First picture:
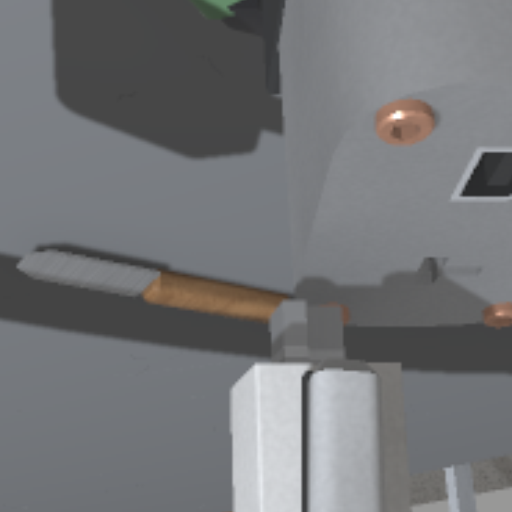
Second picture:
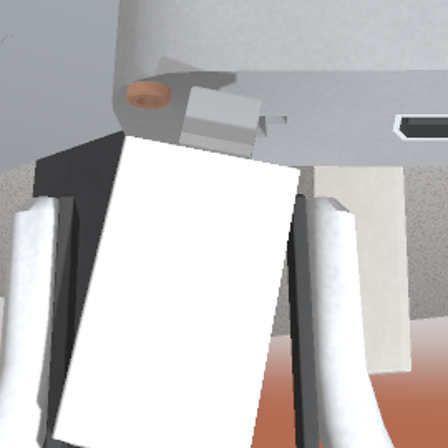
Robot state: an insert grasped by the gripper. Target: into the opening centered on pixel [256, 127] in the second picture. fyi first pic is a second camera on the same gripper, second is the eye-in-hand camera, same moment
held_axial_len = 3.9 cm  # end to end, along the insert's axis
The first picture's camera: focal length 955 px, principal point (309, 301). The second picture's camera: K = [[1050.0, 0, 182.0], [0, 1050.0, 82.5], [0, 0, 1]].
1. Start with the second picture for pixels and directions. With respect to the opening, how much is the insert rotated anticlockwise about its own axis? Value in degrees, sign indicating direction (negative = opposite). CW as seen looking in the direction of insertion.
-5
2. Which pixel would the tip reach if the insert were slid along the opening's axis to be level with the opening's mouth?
(227, 74)
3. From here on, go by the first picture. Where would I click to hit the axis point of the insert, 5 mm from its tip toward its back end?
(309, 347)
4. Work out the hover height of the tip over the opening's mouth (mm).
4
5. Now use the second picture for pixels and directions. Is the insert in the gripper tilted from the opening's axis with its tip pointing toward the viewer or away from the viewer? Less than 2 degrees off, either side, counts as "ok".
ok
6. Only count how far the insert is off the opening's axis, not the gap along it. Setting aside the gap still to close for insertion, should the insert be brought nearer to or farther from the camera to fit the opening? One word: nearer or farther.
farther
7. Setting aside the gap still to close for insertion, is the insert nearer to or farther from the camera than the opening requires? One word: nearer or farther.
nearer
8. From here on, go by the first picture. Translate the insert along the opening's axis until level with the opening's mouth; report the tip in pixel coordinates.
(305, 280)
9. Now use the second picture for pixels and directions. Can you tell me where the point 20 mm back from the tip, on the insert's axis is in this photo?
(190, 275)
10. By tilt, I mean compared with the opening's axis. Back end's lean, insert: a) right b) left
b
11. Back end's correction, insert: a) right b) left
a
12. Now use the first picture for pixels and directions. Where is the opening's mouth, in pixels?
(449, 271)
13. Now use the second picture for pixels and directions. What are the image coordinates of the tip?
(226, 103)
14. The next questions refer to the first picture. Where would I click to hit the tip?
(307, 307)
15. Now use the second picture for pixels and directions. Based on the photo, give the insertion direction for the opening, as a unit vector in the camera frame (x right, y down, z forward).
[0.04, -0.92, 0.38]
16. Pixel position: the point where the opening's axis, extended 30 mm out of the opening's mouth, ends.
(252, 363)
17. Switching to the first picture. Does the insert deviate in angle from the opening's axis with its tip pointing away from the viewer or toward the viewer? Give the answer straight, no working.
Toward
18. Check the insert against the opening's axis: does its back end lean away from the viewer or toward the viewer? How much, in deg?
10 degrees away
